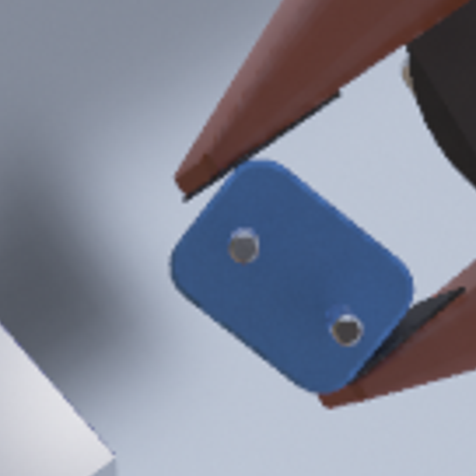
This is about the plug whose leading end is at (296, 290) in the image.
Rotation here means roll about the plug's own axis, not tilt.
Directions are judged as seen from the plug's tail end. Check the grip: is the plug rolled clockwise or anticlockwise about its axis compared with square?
Clockwise
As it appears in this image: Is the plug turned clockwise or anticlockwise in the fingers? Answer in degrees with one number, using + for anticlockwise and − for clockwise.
+17.9
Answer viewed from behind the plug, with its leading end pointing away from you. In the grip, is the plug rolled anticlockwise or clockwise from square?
Clockwise
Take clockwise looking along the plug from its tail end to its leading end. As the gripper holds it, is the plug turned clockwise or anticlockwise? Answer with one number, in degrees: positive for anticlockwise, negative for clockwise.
-17.9
